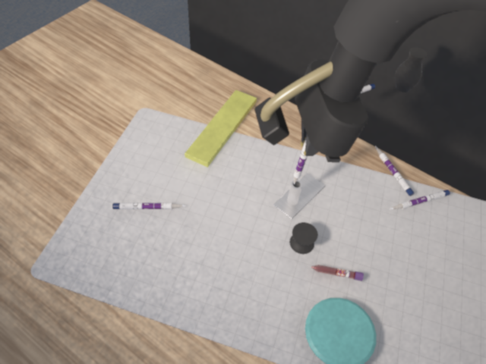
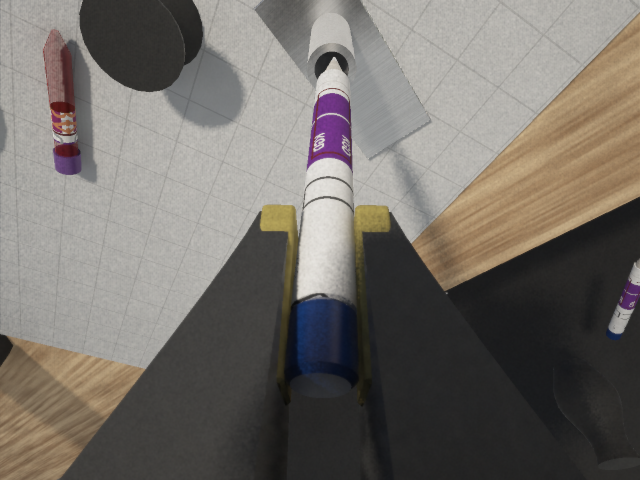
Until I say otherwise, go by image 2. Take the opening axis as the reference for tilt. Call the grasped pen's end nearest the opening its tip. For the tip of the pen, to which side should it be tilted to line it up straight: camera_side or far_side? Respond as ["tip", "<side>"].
["tip", "far_side"]

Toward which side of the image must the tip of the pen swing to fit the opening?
Left

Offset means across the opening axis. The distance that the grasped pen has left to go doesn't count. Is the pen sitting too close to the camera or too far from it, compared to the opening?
Too close

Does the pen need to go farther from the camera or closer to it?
Farther from the camera, by 3.9 mm.

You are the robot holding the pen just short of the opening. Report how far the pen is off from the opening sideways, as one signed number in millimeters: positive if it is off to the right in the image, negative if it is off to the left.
+1.0 mm

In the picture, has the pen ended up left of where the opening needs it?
No

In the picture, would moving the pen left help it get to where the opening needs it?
Yes
